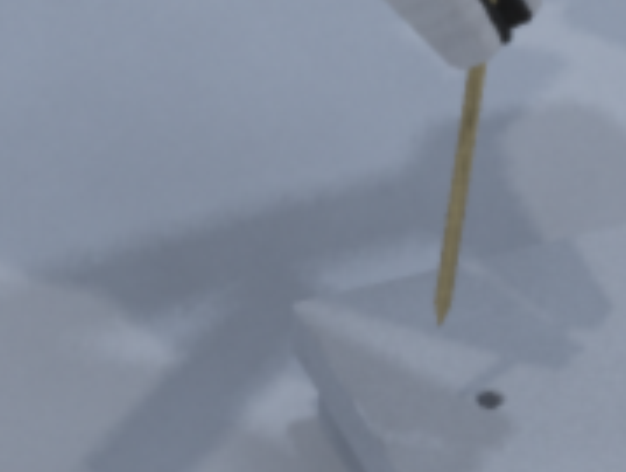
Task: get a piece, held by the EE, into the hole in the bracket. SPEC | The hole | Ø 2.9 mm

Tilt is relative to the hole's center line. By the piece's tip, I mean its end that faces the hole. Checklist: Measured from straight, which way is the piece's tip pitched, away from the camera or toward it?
The tip is pitched 9° toward the camera.
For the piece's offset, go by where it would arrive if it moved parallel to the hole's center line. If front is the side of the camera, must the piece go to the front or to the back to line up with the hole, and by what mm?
To the back, 2.2 mm.
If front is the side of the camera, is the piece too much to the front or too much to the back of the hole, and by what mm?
Too much to the front, 2.2 mm.
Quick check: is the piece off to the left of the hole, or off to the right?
It's off to the left.
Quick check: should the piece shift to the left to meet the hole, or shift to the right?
It should shift to the right.
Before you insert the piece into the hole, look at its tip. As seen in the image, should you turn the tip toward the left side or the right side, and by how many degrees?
The right side, 5 degrees
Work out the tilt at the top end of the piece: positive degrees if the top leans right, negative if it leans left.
+5°
